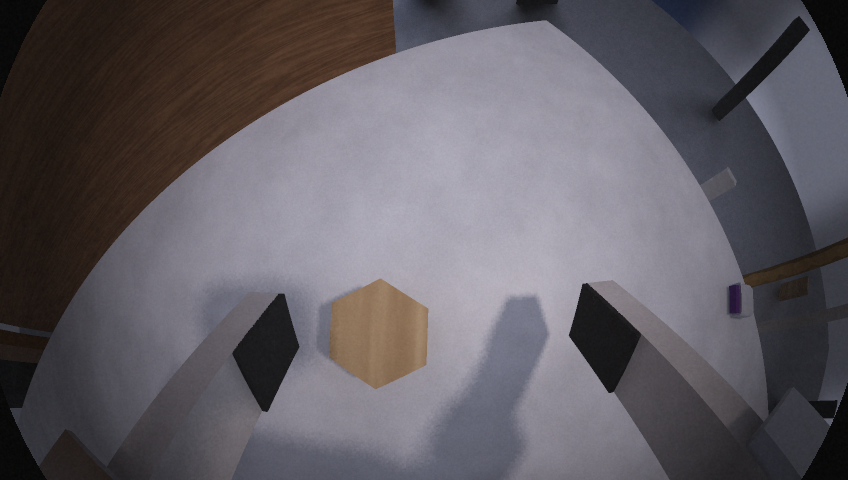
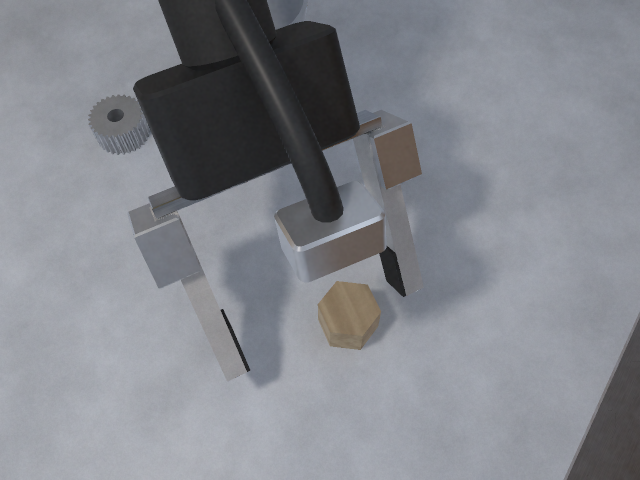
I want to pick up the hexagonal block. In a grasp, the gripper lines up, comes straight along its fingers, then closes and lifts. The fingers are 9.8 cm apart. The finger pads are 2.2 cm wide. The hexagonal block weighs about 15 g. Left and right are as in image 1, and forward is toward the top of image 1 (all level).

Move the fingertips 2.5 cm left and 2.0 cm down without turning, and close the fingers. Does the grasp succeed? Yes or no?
Yes

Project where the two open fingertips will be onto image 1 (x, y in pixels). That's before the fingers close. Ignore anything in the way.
[262, 316] and [495, 316]

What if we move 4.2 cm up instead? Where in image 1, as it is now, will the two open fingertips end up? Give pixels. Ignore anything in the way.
[212, 316] and [660, 298]

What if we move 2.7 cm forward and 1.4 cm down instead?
[312, 254] and [552, 248]
